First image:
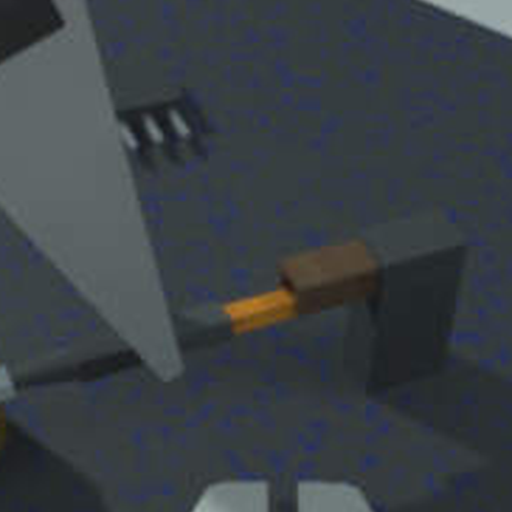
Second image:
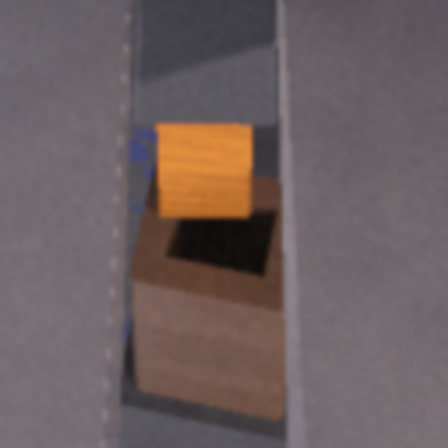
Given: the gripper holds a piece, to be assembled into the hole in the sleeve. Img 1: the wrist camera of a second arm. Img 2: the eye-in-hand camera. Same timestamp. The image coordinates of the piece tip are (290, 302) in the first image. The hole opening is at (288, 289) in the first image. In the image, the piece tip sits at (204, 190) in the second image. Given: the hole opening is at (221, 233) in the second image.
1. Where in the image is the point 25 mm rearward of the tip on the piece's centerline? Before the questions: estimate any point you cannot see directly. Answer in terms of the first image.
(182, 333)
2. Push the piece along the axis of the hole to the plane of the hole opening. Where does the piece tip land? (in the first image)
(291, 302)
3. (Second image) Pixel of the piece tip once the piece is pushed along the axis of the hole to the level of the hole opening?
(204, 191)
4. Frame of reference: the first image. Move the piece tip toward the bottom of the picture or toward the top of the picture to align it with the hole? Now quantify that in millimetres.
2.9 mm up
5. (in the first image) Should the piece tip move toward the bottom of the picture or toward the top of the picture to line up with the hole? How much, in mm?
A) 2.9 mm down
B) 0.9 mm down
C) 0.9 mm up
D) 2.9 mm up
D
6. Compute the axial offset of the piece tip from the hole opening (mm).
0.2
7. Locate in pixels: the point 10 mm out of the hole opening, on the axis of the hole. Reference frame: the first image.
(246, 300)
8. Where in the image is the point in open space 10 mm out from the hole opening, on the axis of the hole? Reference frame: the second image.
(223, 164)
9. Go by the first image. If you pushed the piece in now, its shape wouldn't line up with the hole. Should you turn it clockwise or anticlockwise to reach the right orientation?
Turn it clockwise.
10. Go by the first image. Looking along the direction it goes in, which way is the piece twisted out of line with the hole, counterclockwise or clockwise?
It's twisted 11° counterclockwise out of line.
